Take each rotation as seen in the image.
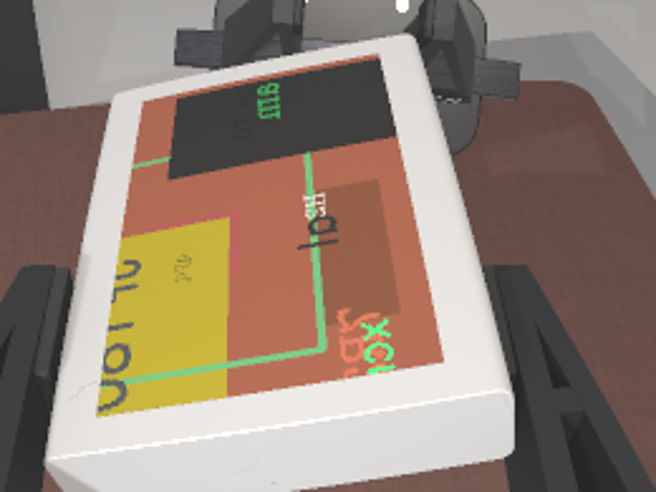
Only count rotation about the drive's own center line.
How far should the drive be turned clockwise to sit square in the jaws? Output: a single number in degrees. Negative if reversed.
13
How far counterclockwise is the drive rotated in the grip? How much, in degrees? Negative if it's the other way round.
13
